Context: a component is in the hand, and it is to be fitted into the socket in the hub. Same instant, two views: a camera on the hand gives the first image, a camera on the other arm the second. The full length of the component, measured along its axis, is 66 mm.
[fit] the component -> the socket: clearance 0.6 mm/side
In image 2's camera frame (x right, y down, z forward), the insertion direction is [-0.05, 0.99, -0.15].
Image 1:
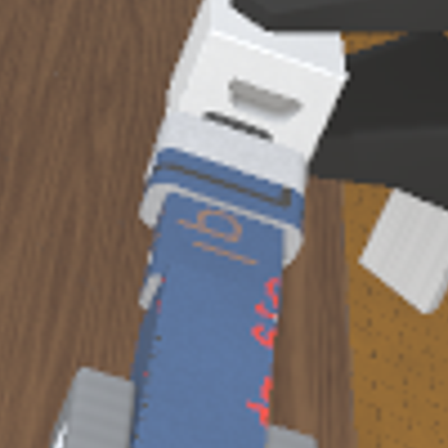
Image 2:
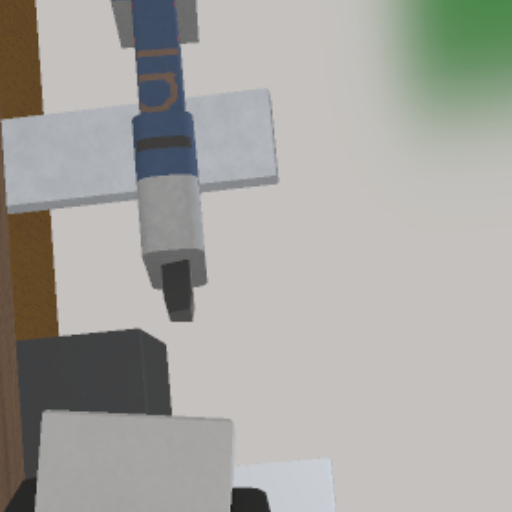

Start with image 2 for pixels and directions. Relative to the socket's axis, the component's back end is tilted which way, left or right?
left
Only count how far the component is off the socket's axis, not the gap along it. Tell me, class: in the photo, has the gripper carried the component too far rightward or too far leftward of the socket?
It has carried it too far rightward.
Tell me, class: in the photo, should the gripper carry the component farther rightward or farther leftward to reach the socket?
It should carry it farther leftward.
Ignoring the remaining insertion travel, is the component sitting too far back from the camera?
Yes.
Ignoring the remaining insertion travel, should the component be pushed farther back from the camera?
No.
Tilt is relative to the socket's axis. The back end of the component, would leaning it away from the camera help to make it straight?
No
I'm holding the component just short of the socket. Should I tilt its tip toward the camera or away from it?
Away from the camera.
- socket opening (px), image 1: (262, 103)
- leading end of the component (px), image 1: (235, 128)
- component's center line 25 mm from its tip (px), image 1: (217, 248)
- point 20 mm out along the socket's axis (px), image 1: (263, 173)
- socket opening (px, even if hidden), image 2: (162, 421)
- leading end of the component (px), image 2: (180, 316)
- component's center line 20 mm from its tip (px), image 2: (167, 148)
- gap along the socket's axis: 12 mm
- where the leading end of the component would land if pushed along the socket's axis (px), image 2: (174, 424)
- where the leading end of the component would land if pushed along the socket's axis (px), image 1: (236, 88)
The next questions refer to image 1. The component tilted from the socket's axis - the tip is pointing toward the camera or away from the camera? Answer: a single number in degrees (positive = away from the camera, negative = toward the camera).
-6.8
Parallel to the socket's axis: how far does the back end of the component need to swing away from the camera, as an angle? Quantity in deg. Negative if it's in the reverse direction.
-6.8
